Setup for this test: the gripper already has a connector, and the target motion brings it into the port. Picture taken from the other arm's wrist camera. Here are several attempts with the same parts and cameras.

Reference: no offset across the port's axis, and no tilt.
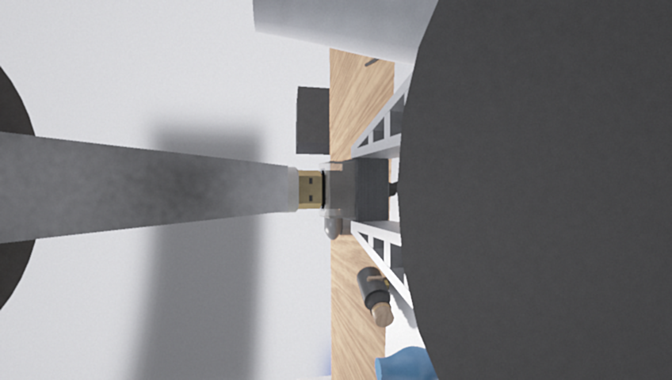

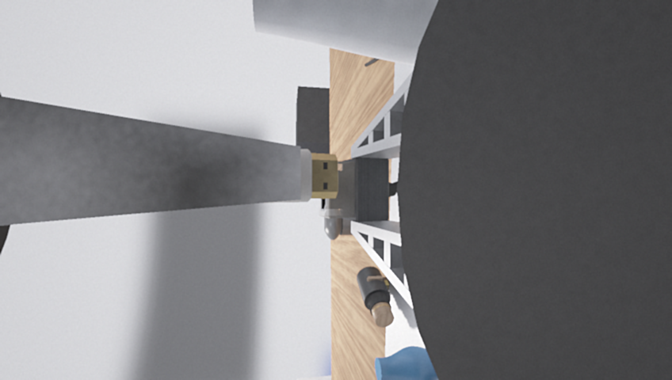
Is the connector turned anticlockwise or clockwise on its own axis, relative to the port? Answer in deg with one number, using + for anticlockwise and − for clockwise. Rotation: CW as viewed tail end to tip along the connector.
0

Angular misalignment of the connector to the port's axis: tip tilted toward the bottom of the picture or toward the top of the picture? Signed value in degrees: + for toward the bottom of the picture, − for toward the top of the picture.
0

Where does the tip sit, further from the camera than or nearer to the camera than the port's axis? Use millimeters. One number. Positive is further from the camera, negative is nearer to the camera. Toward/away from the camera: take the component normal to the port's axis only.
-15.5

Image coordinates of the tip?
(335, 176)

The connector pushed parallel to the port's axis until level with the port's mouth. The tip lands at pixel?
(340, 176)

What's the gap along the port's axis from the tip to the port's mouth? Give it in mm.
1.6 mm

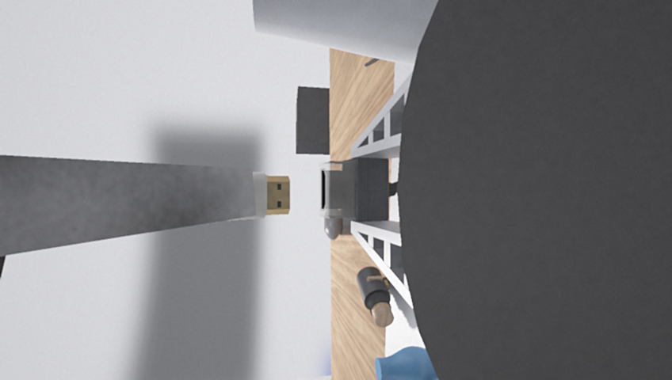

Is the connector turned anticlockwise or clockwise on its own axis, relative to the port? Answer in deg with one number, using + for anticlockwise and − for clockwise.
-1

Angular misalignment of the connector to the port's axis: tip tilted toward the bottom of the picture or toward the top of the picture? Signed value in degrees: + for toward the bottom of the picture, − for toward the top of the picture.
0

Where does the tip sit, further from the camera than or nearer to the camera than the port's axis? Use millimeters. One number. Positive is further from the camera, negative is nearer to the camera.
4.2

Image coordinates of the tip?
(288, 195)

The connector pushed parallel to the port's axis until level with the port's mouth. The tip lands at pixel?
(319, 194)

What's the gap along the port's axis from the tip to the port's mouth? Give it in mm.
12.0 mm

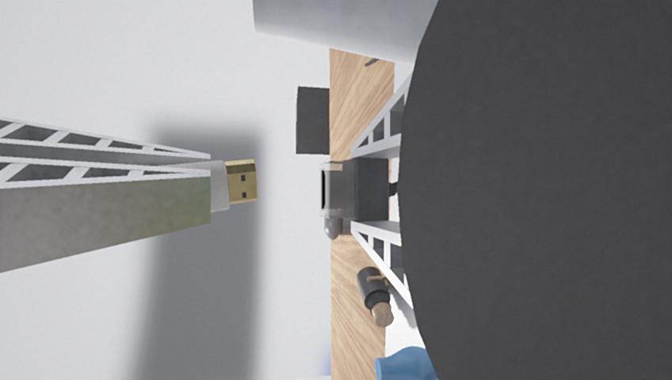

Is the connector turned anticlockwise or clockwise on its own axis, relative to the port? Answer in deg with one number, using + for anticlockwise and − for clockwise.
-30

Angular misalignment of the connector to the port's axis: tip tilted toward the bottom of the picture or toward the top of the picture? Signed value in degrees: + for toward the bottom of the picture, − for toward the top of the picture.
-8

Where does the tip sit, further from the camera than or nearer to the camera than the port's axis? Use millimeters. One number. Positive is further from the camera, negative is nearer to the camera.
-4.3

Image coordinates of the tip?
(256, 181)

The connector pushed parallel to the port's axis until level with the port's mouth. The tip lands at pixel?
(327, 182)

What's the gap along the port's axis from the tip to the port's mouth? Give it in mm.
24.9 mm

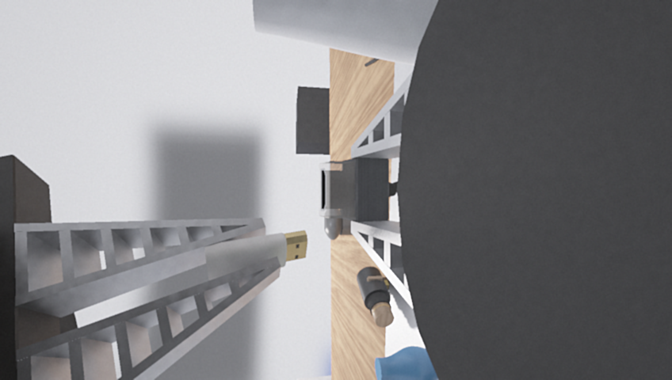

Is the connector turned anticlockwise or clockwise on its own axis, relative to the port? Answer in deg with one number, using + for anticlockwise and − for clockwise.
-35

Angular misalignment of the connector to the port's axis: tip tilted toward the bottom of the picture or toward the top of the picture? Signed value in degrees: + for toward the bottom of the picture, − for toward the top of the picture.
-6

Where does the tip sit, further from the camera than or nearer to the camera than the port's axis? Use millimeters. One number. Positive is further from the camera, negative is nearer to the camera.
18.7

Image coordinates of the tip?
(305, 245)

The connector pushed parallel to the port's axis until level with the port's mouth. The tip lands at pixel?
(310, 245)

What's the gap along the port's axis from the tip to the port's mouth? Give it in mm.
1.9 mm

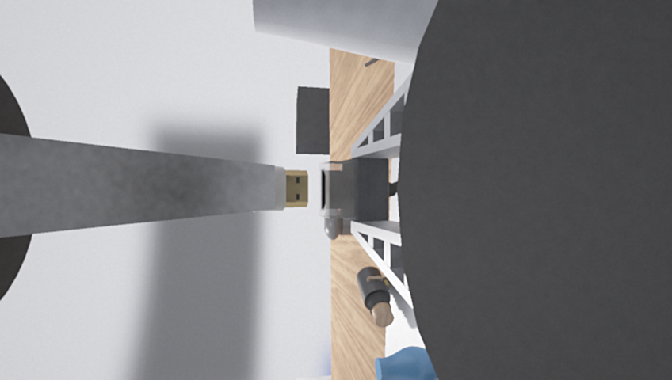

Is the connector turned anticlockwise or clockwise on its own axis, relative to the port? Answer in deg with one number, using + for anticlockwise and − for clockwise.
0

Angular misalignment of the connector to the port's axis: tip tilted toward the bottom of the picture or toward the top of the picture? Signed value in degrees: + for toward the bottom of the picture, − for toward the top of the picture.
0

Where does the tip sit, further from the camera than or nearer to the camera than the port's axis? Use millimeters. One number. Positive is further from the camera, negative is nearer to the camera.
5.6

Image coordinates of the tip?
(307, 188)

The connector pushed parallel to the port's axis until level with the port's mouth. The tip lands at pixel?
(318, 188)

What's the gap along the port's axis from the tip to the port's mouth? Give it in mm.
4.6 mm

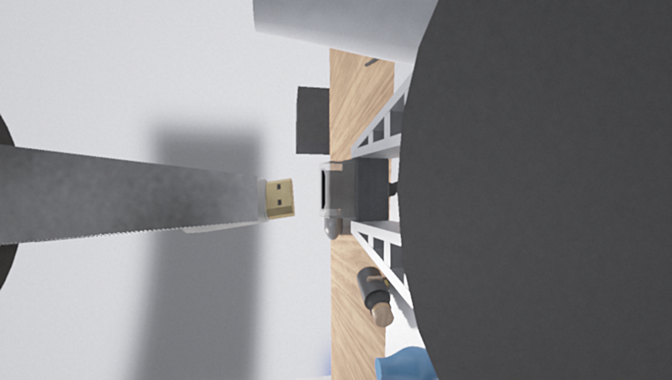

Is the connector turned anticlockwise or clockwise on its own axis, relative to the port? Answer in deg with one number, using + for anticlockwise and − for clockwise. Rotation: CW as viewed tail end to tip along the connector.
30

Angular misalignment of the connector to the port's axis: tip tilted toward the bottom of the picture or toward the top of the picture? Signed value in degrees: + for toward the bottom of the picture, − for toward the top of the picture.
-9

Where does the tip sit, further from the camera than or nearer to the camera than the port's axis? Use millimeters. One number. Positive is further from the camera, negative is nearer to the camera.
-0.5

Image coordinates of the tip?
(292, 195)

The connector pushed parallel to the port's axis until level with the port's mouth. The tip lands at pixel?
(324, 195)

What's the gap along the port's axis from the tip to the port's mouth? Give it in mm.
11.7 mm
